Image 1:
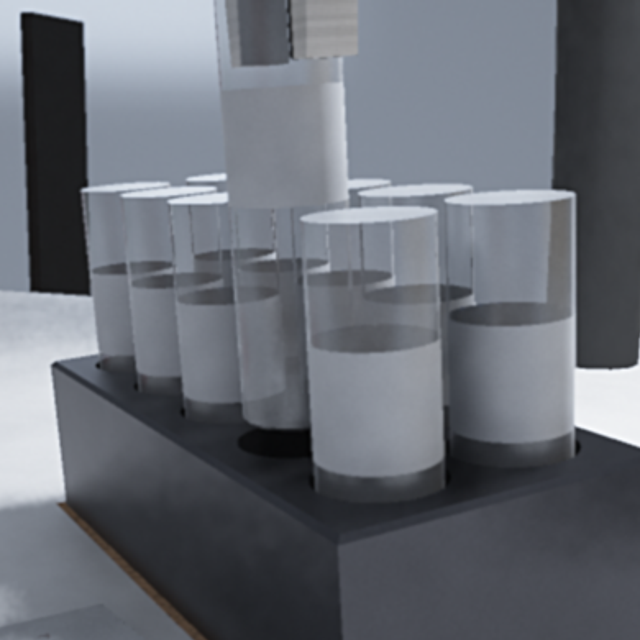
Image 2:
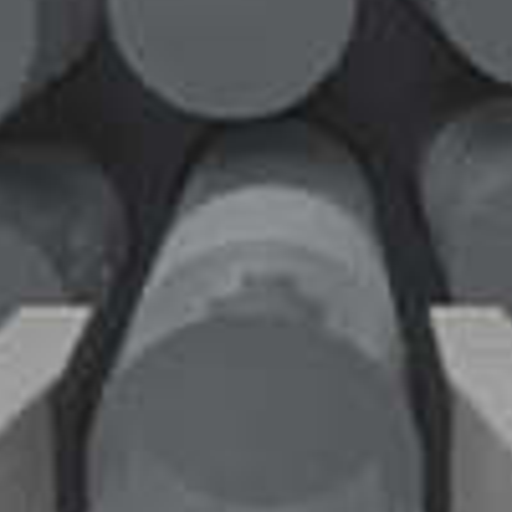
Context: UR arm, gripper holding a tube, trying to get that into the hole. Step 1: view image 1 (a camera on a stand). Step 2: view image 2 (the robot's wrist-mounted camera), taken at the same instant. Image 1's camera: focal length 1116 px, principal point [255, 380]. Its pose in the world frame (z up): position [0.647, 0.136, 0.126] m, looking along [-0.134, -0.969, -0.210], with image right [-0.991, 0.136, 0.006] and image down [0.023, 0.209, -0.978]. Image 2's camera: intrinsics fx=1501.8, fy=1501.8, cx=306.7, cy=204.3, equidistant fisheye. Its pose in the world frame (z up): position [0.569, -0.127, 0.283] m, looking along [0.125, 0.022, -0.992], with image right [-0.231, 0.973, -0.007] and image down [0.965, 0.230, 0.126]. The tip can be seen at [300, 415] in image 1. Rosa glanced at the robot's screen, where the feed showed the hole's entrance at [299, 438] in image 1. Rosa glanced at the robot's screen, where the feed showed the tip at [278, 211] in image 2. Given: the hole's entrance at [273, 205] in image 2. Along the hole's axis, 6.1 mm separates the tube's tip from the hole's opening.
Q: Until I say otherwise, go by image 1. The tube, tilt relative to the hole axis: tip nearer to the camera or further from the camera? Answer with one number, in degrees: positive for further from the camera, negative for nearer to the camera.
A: 0
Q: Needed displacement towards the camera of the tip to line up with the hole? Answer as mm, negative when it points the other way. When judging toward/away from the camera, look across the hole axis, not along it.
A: -0.7
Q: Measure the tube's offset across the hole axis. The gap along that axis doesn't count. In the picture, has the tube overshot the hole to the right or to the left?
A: It has overshot to the right.
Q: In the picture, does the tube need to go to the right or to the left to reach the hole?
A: It needs to go to the left.
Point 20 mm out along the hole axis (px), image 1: [294, 359]
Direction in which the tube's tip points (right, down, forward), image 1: [0.07, 0.97, 0.24]
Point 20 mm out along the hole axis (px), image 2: [270, 234]
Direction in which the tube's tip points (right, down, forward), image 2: [0.00, -0.21, 0.98]
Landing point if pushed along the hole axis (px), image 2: [278, 202]
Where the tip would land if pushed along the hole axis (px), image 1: [302, 439]
